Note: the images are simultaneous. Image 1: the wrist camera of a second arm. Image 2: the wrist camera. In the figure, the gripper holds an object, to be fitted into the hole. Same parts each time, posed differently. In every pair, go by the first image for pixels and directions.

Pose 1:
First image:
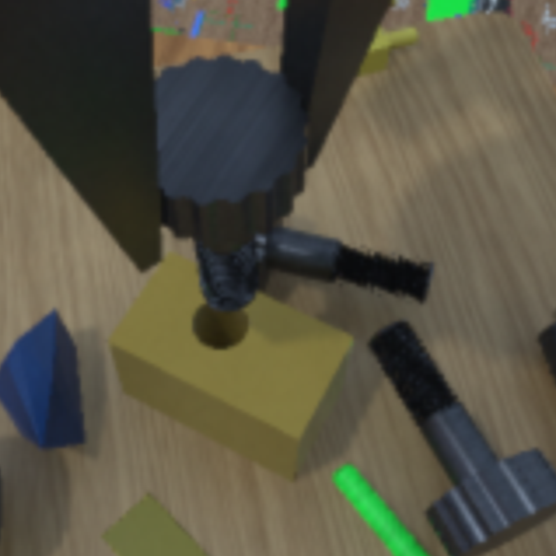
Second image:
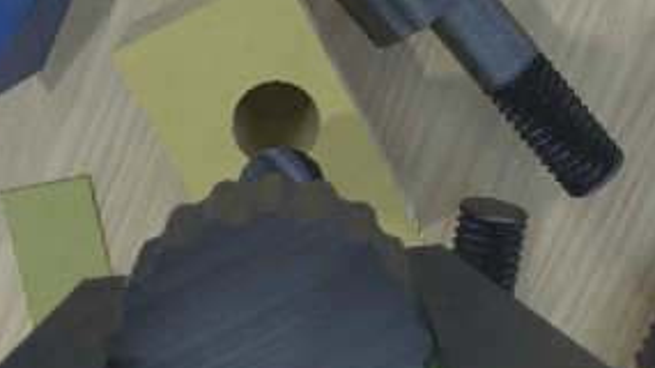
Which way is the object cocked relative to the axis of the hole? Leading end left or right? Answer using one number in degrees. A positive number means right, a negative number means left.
+1.4
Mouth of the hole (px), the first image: (220, 323)

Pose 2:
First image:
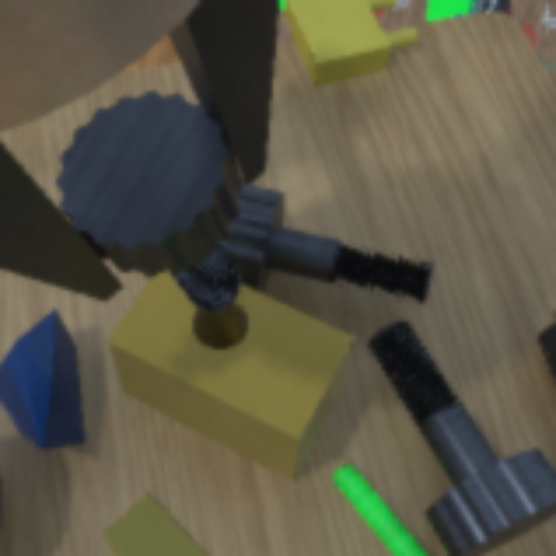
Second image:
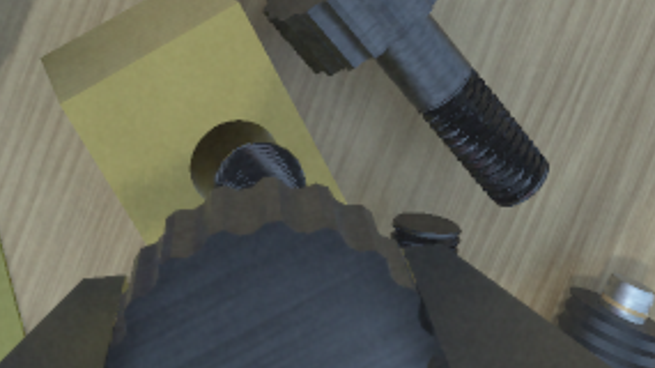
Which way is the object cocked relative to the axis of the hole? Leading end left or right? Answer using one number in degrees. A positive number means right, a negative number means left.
+11.5
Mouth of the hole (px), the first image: (220, 323)

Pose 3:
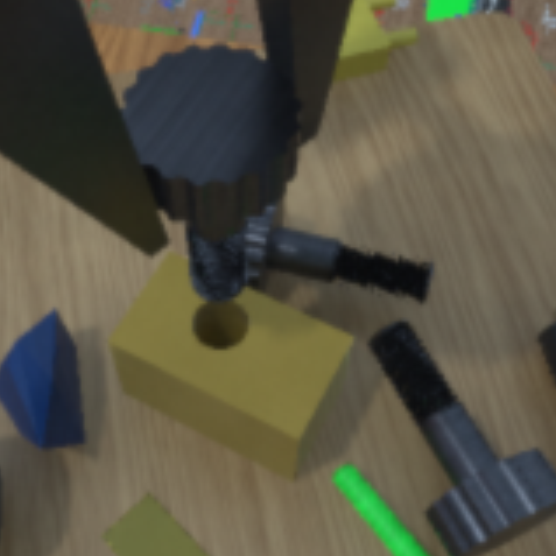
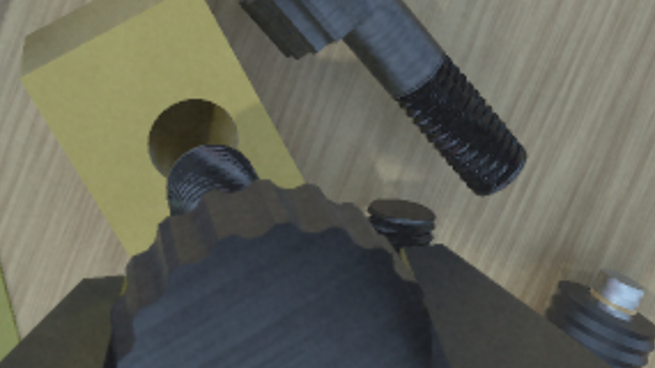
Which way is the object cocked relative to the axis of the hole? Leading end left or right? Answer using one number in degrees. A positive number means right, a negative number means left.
-0.2
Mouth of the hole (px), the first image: (220, 323)

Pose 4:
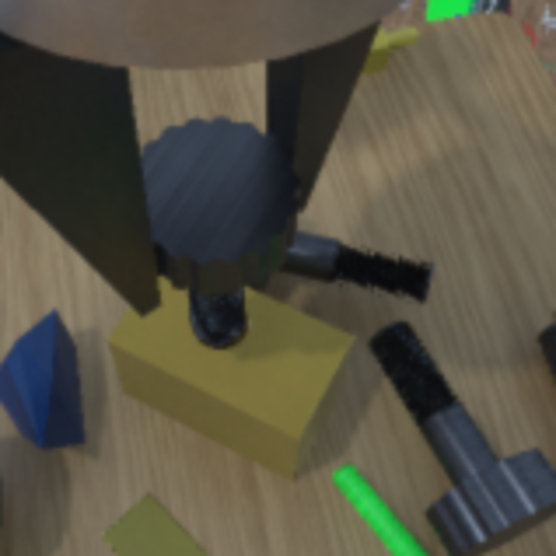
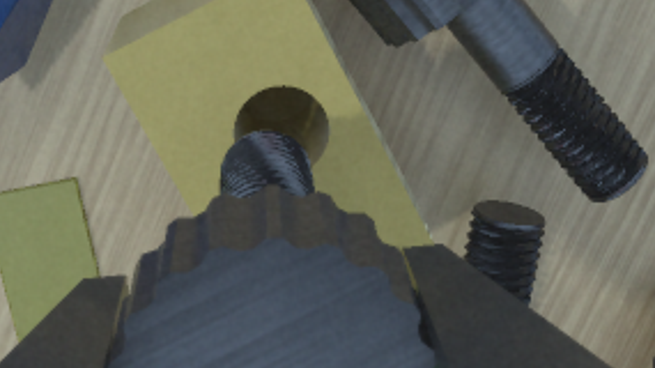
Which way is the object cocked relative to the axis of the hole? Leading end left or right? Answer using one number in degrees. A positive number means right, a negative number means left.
-0.8
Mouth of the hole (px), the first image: (220, 323)

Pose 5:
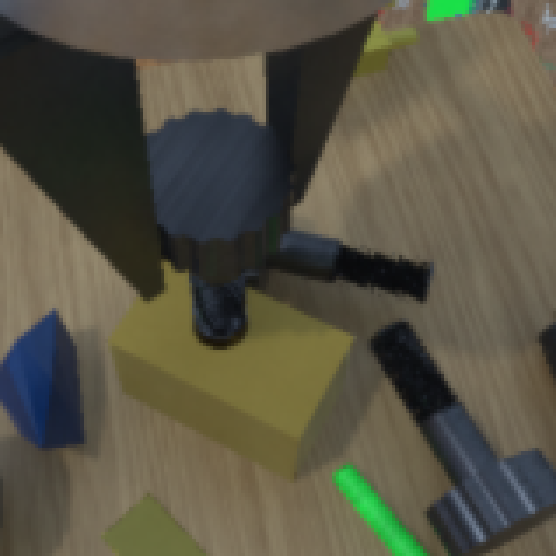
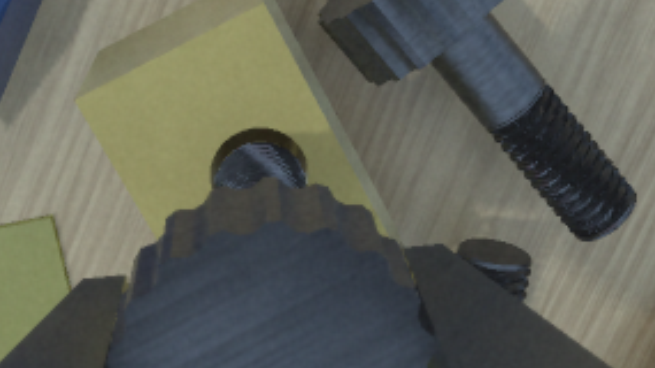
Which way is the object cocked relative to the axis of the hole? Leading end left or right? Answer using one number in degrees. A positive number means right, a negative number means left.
0.0
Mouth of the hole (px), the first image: (220, 323)
